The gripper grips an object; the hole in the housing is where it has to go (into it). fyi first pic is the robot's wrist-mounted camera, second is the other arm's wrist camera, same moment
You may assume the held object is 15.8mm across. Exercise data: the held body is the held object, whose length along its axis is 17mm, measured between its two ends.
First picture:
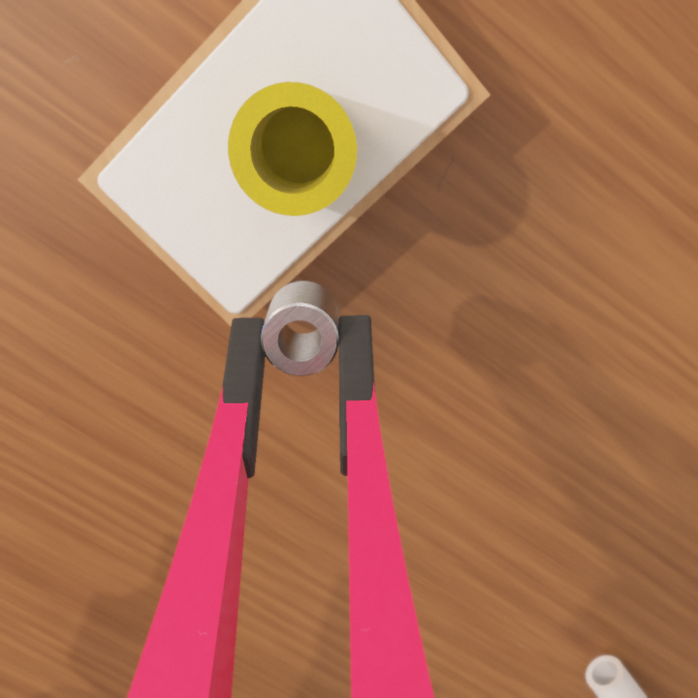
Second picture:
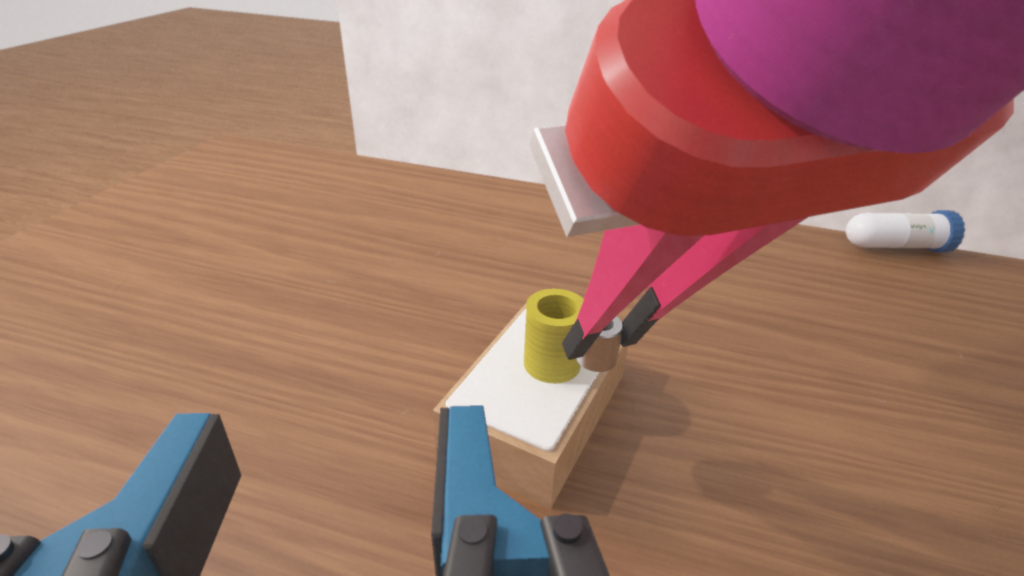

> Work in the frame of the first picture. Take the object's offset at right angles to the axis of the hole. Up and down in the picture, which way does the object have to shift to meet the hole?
Up

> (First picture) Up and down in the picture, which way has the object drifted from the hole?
Down

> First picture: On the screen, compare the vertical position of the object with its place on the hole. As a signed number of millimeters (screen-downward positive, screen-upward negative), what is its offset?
+35.4 mm

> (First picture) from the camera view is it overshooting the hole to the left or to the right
to the right

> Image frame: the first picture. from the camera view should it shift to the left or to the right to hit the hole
to the left
